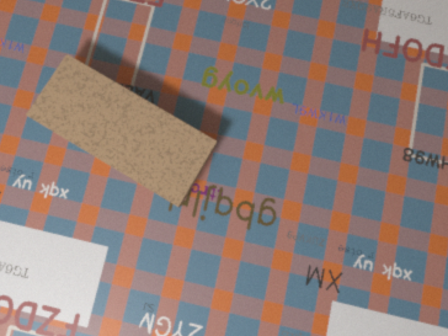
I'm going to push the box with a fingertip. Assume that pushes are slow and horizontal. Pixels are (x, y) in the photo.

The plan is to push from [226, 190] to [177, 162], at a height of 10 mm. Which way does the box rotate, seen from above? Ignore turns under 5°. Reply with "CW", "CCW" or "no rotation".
no rotation
